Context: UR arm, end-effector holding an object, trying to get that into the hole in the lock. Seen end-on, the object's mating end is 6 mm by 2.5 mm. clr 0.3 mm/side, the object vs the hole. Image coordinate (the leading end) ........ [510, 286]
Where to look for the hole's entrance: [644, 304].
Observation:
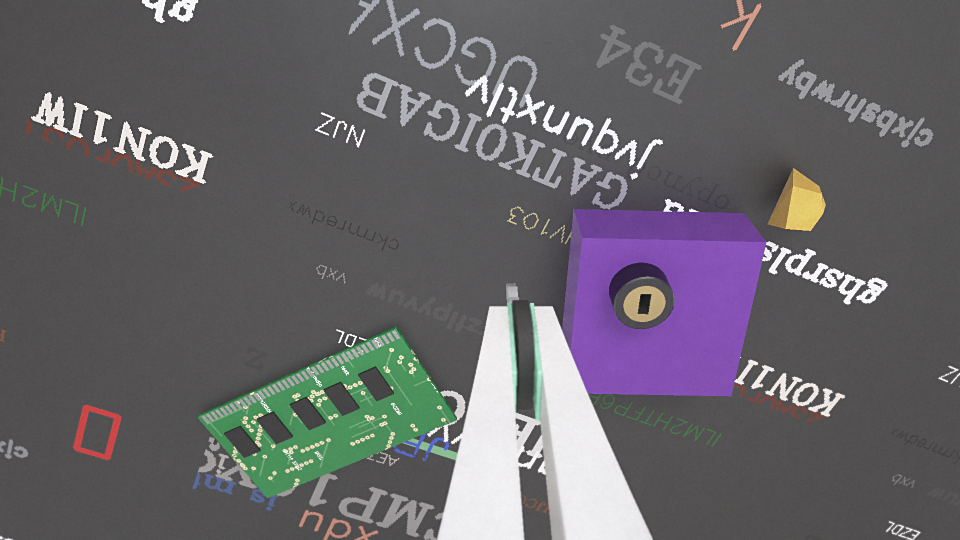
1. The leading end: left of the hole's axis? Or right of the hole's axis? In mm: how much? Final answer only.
Left, 34.5 mm
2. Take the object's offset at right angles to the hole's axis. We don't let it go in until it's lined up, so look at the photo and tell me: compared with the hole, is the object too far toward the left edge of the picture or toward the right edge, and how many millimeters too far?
Toward the left edge, 34.5 mm
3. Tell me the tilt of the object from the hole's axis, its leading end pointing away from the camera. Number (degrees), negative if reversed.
-2
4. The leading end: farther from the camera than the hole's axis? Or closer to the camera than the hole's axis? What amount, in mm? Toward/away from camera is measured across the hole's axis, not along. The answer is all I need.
Closer, 22.0 mm
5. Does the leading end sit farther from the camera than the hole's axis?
No
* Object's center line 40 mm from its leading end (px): [525, 377]
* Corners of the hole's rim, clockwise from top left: [640, 293], [651, 294], [648, 314], [637, 313]
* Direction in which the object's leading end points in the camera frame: [-0.05, -0.49, 0.87]
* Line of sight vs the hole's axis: 33°
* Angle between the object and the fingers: 3°
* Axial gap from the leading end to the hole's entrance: 10.3 mm
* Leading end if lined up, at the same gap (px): [651, 323]
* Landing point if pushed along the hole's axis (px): [509, 268]
